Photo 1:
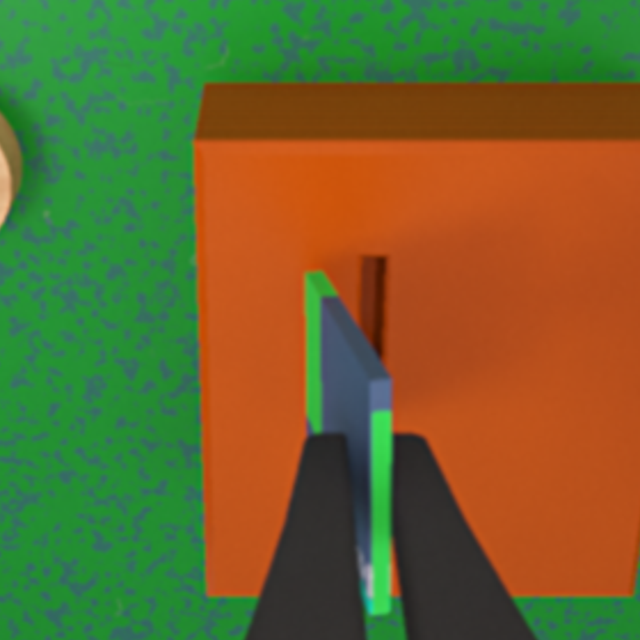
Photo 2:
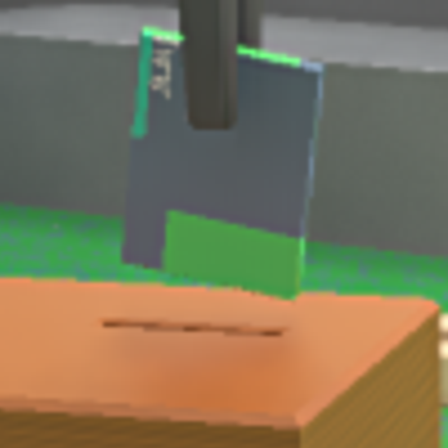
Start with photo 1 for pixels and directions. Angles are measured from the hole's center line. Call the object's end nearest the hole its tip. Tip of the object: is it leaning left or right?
Left.
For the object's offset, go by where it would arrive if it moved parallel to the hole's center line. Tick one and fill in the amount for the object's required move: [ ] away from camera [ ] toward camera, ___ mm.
Away from camera, 1 mm
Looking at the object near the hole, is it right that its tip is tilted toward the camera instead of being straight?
No
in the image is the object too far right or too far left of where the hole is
too far left
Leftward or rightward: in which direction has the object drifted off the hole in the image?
Leftward
